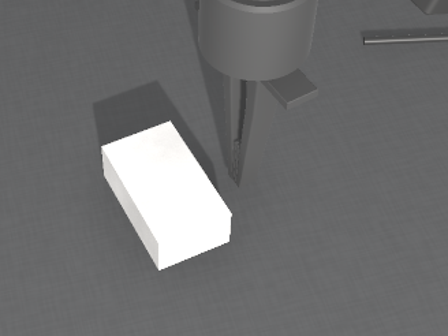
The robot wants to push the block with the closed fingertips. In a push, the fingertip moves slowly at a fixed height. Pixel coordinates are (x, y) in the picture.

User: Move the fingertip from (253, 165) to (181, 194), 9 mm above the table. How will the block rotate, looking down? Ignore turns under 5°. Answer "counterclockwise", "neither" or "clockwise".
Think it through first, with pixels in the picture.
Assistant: In the picture, it goes mostly left.
The center of mass is at (164, 193). Projected to the push's height, it's at (164, 199).
The push's line passes through the center of mass.
Pushing left, through the center of mass, slides it with almost no turn.
Answer: neither
